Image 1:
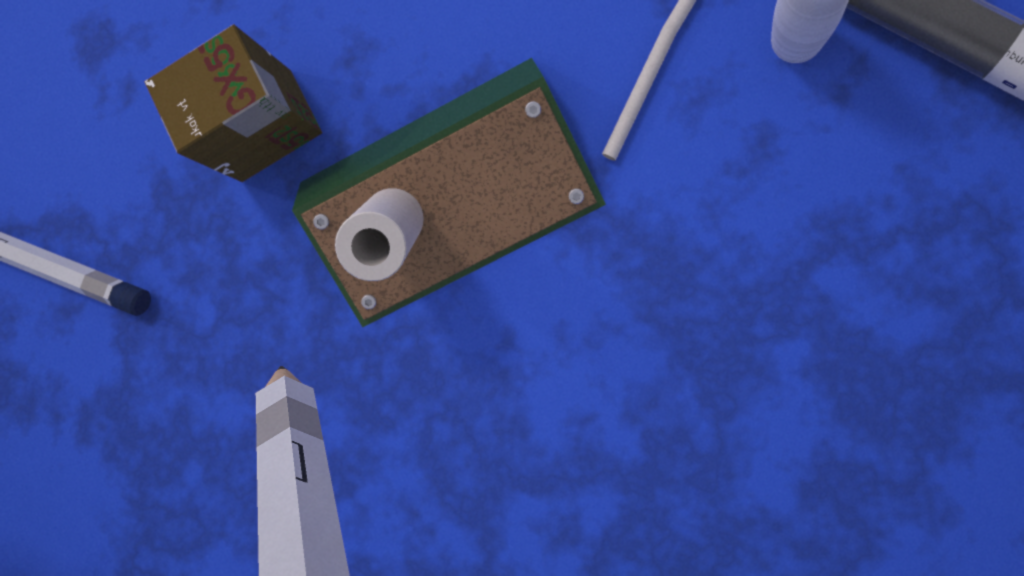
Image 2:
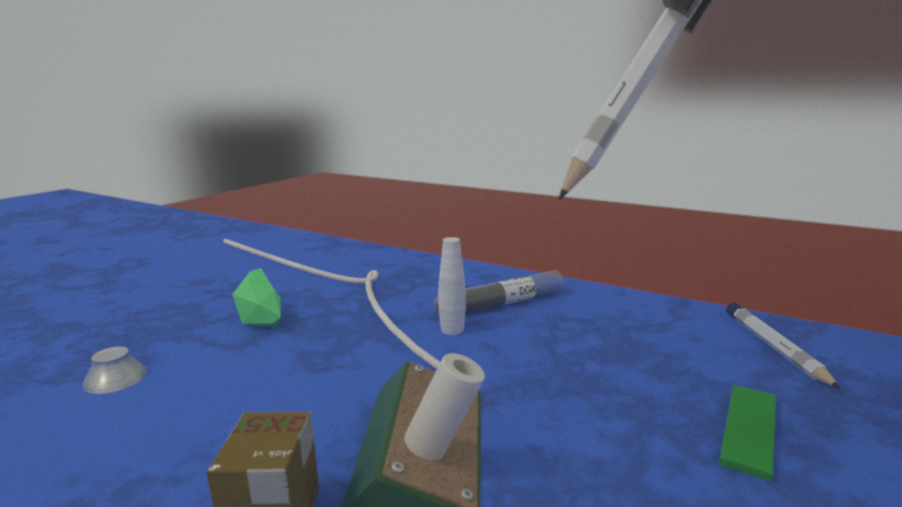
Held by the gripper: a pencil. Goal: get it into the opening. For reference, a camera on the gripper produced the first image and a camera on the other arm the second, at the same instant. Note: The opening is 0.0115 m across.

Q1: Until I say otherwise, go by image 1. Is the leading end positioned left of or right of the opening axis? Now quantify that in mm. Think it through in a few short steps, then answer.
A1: Leading end at [281, 368], opening at [370, 247]
Gap along the axis ≈ 87.7 mm
Pushed straight in, it lands at [365, 258]
Its miss has a component of 5.3 px left
Scale that way ≈ 3.36 px/mm
Offset = 5.3 / 3.36 = 1.6 mm
=> 1.6 mm left
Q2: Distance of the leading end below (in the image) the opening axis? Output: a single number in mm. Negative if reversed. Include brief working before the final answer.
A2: Leading end at [281, 368], opening at [370, 247]
Gap along the axis ≈ 87.7 mm
Pushed straight in, it lands at [365, 258]
Its miss has a component of 11.5 px down in the image
Scale that way ≈ 3.28 px/mm
Offset = 11.5 / 3.28 = 3.5 mm
=> 3.5
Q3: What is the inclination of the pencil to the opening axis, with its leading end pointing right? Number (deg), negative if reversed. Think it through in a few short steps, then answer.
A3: Leading end at [281, 368]
50 mm back along its center line: [296, 508]
If it were straight, that would be at [168, 515]
The difference has a component of 120.3 px right
At about 7.78 px/mm, that's 120.3 / 7.78 = 15.5 mm
Its tail end leans asin(15.5 / 50) = 18° that way, so its leading end points left
=> -18
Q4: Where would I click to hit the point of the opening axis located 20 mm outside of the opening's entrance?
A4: [357, 263]
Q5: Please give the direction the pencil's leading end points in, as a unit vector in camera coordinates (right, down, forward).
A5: [-0.31, -0.27, 0.91]
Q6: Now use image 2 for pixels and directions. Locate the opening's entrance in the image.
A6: [464, 367]
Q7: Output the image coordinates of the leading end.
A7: [559, 199]
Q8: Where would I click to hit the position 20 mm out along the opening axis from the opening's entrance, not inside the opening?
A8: [482, 331]
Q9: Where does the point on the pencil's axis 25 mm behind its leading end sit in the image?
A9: [592, 146]
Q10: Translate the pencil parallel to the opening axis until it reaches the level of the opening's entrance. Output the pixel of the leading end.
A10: [468, 372]
